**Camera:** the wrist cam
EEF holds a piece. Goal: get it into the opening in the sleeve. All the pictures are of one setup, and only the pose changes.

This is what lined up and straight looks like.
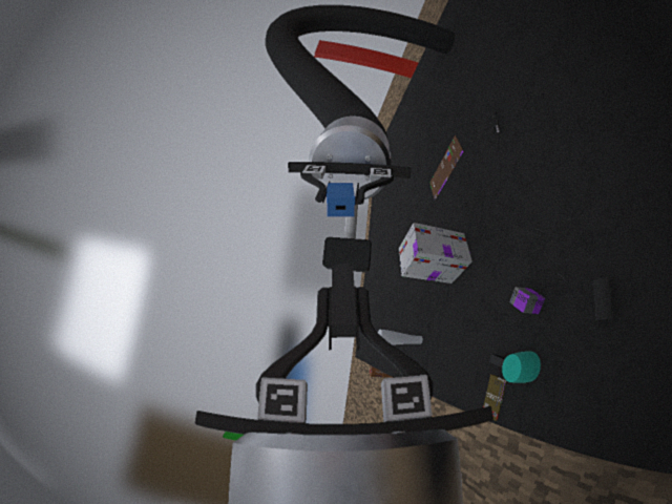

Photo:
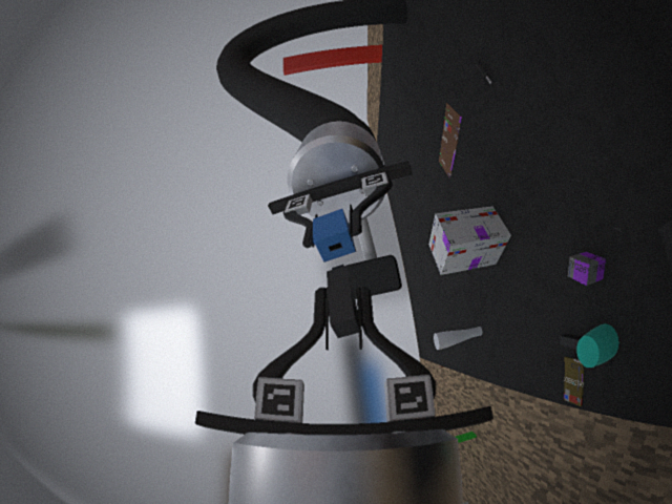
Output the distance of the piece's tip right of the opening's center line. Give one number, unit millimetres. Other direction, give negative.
0.2
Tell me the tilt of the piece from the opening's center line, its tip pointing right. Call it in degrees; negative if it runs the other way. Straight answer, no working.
0.9
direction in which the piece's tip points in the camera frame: [-0.07, -0.57, 0.82]

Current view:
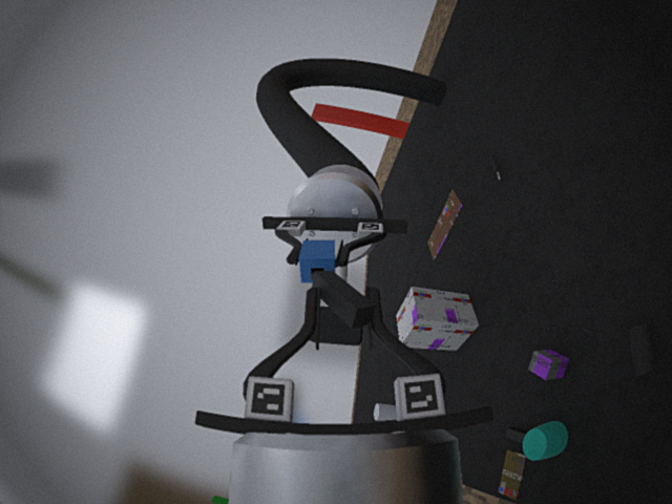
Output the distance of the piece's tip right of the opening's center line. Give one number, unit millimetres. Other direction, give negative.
-0.6
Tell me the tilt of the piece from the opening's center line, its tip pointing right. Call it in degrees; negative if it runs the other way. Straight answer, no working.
-31.7
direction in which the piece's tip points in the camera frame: [-0.54, -0.37, 0.76]

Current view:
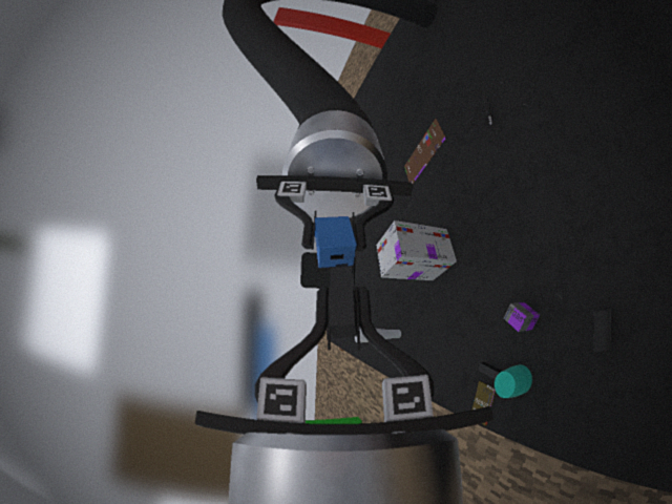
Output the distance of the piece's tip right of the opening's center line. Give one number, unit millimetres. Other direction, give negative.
1.6
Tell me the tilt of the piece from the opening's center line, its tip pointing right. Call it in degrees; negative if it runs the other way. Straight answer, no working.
6.8
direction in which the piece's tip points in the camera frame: [0.00, -0.63, 0.78]

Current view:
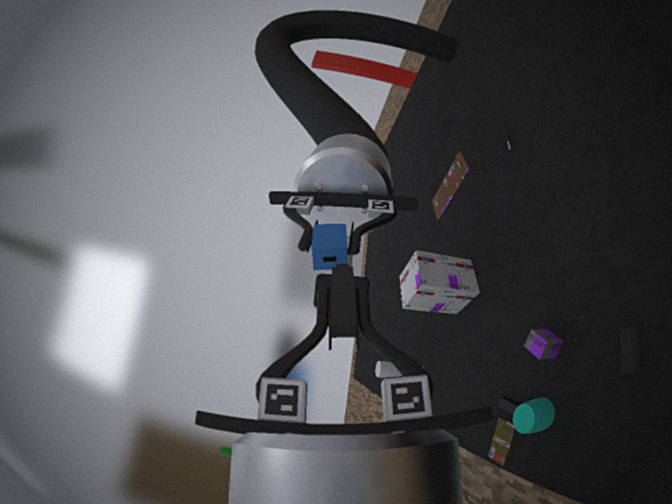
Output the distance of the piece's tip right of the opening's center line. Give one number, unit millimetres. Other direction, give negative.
6.4
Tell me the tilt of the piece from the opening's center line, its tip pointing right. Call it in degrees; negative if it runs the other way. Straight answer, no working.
0.5
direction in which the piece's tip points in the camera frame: [0.00, -0.63, 0.78]

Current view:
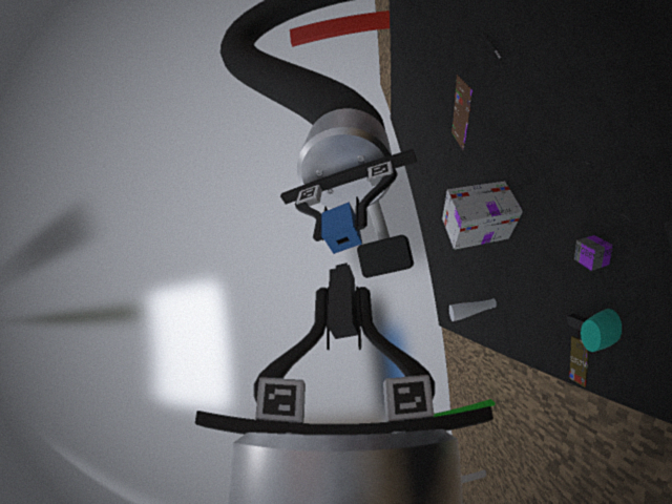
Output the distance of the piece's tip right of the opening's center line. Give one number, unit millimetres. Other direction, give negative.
-1.7
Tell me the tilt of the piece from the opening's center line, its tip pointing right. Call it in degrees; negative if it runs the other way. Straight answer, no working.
2.6
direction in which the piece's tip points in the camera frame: [0.00, -0.63, 0.78]

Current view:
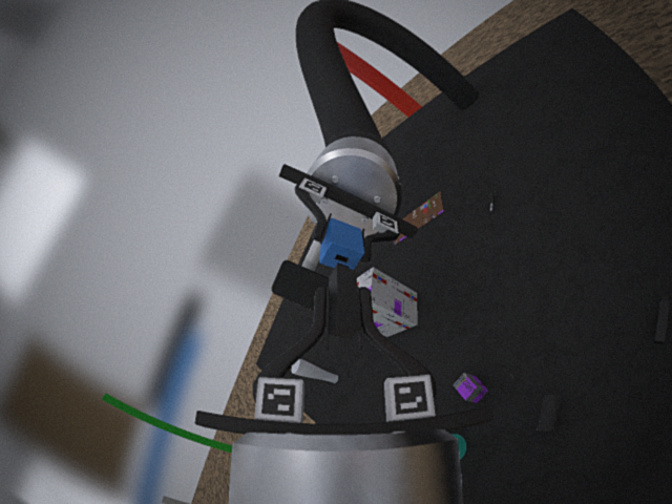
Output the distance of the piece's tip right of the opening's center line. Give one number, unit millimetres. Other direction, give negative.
0.0
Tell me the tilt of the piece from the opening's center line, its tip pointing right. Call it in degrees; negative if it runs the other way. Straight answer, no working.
-0.2
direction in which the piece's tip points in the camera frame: [-0.01, -0.62, 0.79]

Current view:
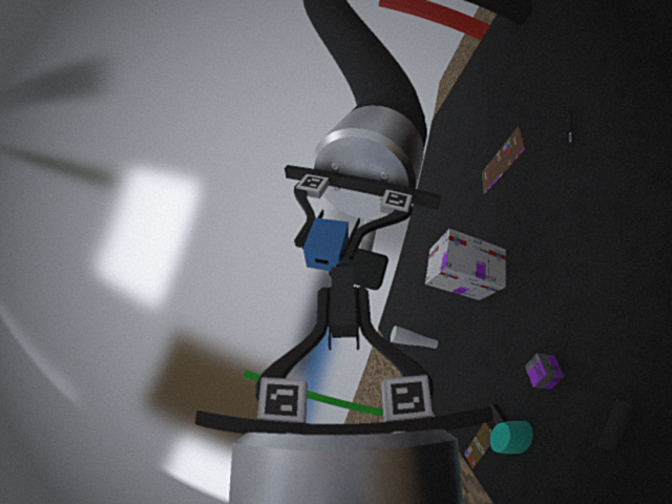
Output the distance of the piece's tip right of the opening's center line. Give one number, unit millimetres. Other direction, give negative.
10.7
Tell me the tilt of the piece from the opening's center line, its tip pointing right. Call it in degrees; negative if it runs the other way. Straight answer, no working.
-10.2
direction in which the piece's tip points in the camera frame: [0.00, -0.63, 0.78]
